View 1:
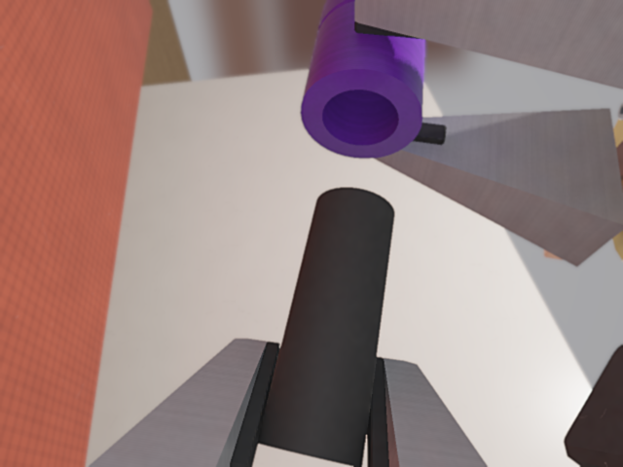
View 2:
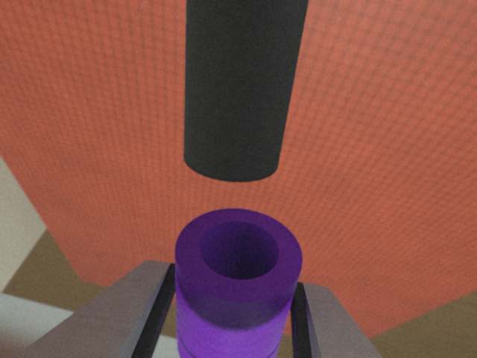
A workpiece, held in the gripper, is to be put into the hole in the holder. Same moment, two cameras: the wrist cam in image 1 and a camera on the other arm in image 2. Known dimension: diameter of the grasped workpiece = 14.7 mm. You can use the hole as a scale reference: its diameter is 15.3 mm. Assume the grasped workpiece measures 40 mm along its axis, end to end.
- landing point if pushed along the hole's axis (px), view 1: (364, 130)
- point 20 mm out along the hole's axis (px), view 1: (348, 203)
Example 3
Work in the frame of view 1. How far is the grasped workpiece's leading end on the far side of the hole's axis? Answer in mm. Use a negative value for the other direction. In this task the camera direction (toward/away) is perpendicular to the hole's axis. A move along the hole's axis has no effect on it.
+3.0
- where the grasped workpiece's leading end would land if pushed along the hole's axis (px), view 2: (223, 248)
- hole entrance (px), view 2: (239, 247)
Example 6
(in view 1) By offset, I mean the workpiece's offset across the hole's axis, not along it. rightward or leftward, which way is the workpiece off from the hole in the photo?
rightward
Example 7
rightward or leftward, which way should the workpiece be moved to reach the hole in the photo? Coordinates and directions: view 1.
leftward
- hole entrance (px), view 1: (359, 119)
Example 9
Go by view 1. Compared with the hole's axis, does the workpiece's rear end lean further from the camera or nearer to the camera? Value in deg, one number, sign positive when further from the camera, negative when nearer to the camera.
0
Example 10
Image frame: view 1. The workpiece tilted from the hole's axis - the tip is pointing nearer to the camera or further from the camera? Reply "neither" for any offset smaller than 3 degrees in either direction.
neither
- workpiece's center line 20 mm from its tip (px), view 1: (335, 315)
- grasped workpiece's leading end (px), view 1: (354, 210)
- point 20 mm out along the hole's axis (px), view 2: (251, 154)
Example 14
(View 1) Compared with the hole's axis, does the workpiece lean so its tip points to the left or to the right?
right
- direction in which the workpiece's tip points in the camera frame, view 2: [-0.11, 0.87, 0.48]
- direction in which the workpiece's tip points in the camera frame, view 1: [0.20, -0.86, 0.47]
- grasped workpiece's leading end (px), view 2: (231, 158)
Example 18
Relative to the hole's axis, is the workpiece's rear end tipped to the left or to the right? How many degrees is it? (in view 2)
0 degrees
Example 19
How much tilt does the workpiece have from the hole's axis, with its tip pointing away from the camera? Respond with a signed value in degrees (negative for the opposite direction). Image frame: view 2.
-3
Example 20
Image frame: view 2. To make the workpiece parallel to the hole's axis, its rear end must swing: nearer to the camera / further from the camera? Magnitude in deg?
3 degrees nearer
